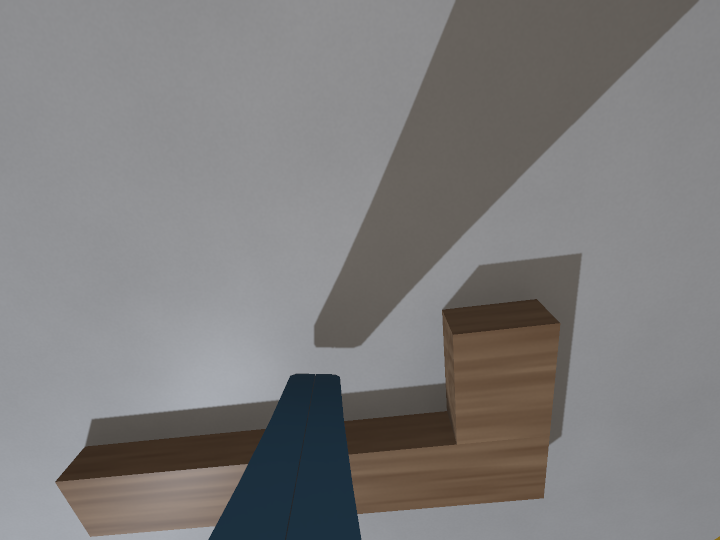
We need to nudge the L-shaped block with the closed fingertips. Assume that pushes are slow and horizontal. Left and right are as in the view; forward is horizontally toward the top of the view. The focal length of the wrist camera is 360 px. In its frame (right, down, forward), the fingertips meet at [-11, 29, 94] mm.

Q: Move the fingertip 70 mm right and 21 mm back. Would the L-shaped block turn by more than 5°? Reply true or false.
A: true
